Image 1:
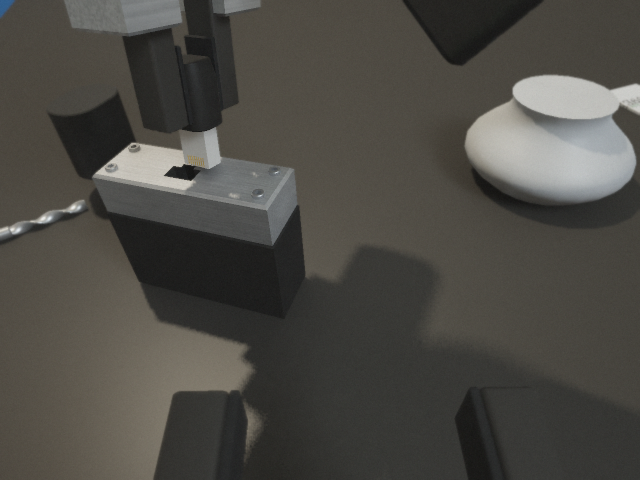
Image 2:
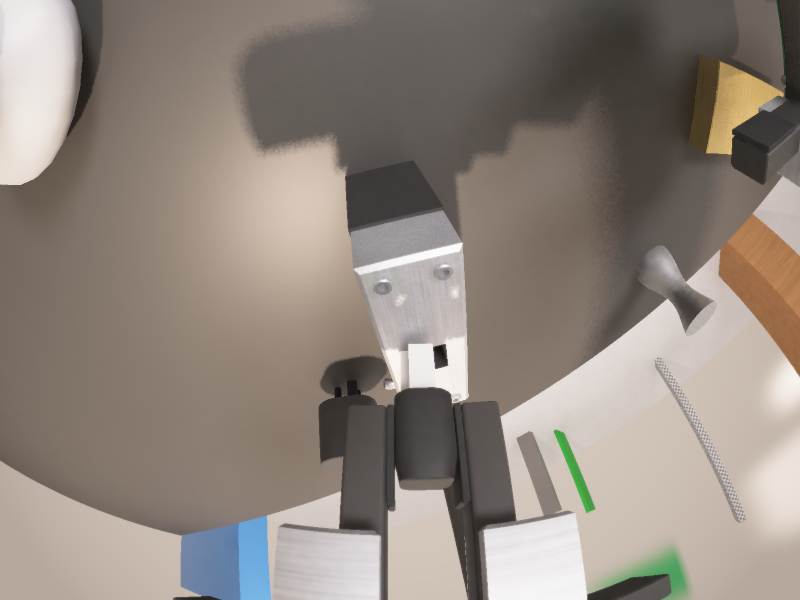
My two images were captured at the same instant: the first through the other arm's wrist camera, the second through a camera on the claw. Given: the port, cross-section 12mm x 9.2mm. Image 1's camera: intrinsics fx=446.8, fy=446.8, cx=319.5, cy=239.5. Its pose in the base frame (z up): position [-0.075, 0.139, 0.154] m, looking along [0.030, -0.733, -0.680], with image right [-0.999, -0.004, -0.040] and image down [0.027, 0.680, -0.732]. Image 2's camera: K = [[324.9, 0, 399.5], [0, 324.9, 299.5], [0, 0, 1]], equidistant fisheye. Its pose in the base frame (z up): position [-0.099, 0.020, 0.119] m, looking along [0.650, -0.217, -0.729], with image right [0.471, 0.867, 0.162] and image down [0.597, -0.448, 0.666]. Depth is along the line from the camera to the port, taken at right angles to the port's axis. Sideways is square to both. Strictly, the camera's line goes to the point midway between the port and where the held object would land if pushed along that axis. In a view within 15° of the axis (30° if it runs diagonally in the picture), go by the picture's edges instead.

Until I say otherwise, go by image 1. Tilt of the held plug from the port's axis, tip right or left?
Left
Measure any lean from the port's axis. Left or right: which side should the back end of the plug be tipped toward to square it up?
Left
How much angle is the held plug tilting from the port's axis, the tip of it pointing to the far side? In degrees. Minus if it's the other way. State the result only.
-8
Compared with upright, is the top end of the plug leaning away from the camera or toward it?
away
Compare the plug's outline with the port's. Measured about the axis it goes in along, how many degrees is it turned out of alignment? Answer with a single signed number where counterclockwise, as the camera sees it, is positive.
-9 degrees
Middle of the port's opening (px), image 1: [182, 173]
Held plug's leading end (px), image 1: [203, 163]
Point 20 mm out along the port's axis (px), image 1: [167, 124]
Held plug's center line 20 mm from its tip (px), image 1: [194, 110]
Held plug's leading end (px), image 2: [419, 355]
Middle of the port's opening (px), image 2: [436, 358]
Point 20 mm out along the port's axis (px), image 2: [453, 414]
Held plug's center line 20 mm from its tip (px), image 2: [423, 419]
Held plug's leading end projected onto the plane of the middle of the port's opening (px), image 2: [417, 349]
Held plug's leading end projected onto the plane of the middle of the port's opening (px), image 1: [204, 168]
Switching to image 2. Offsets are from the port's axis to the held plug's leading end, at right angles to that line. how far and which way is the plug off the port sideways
4.6 mm left
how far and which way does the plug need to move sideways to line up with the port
4.6 mm right
